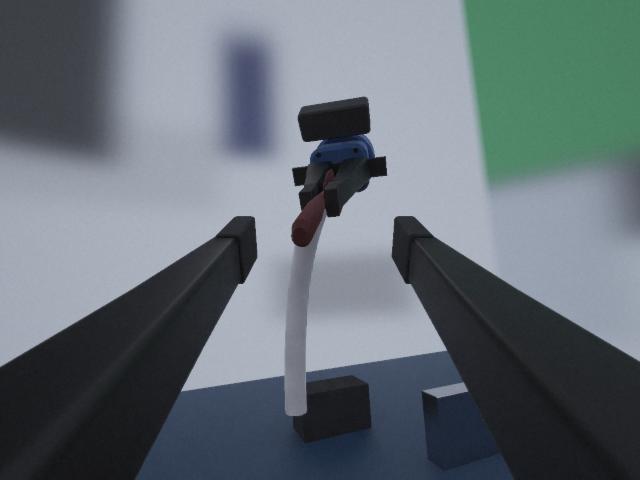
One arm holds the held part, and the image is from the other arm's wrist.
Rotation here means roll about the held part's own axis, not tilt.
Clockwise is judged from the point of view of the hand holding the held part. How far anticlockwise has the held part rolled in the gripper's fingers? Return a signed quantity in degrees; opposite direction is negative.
13
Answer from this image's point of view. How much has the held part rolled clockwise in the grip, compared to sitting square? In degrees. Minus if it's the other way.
13
